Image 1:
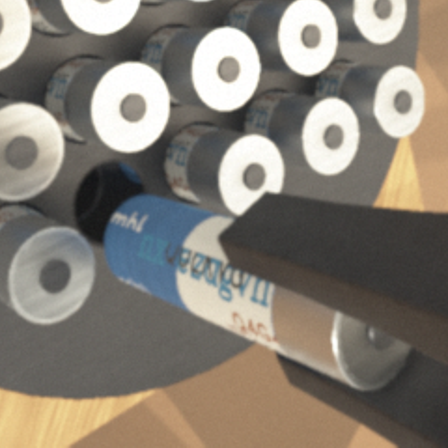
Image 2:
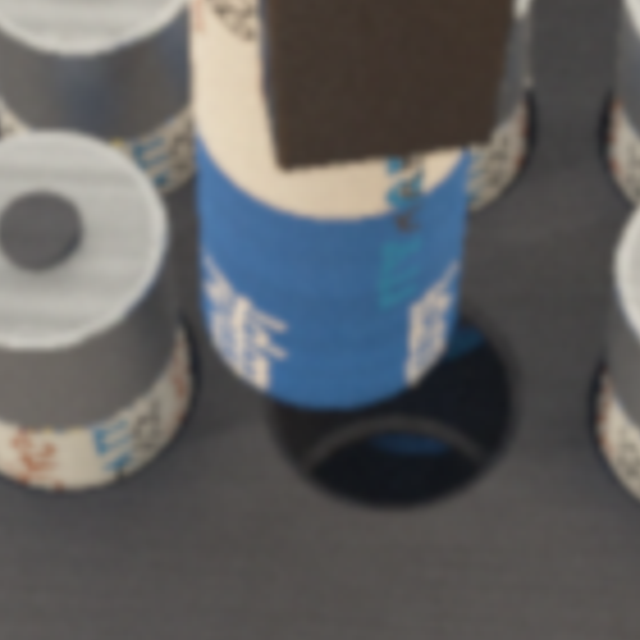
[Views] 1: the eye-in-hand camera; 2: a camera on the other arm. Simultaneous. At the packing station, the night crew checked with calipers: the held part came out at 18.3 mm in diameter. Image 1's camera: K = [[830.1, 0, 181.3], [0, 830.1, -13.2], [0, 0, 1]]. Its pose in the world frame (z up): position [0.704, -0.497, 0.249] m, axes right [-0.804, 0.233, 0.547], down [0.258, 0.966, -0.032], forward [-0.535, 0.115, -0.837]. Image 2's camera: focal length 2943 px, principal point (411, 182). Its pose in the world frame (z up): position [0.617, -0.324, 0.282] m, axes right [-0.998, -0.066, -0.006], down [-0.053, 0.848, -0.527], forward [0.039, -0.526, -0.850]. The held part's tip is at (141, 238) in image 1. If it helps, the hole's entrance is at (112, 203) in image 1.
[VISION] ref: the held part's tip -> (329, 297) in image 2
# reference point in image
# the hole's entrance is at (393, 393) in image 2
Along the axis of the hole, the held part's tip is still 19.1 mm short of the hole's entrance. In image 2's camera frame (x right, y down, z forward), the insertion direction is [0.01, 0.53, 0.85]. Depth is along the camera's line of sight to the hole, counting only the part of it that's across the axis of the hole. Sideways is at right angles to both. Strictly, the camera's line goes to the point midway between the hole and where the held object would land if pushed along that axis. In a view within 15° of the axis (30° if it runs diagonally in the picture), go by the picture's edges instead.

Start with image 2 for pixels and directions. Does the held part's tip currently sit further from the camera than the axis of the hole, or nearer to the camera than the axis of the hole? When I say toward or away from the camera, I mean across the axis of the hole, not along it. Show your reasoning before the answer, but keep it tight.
Image 2: tip at (329, 297), hole at (393, 393)
Image 1: tip at (141, 238), hole at (112, 203)
Let g be the gap along the axis, d the offset away from image 2's camera, and s the offset to the right in image 2
s ≈ -4.5 mm
In image 2 it looks 7.0 mm out along the axis: 0.47 g + 0.89 d + 0.02 s = 7.0
In image 1 it looks 8.4 mm out along the axis: 0.51 g - 0.63 d + 0.58 s = 8.4
Solving: g = 19.0 mm, d = -2.1 mm
So: nearer
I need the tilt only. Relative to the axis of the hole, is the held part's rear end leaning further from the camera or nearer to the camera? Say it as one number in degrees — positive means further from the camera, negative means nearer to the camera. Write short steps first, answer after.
Tip at (329, 297)
10 mm back along its center line: (331, 226)
If it were straight, that would be at (325, 226)
The difference has a component of 0.2 px further from the camera
At about 12.31 px/mm, that's 0.2 / 12.31 = 0.0 mm
Its rear end leans asin(0.0 / 10) = 0° that way
So: 0
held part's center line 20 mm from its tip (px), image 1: (197, 259)
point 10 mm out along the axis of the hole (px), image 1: (133, 211)
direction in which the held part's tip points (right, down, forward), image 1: [-0.58, 0.05, 0.81]
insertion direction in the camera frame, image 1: [-0.55, 0.03, 0.84]
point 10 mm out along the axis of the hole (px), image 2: (391, 331)
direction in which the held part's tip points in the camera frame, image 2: [-0.04, 0.53, 0.85]
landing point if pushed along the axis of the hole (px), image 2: (337, 418)
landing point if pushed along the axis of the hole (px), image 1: (99, 220)
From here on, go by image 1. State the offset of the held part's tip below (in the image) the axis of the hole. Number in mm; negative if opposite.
4.7
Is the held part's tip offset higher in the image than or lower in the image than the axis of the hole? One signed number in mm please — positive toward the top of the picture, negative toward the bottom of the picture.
-4.7
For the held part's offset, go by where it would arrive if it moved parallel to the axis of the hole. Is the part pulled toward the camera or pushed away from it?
pulled
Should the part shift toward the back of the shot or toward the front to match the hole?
Toward the back
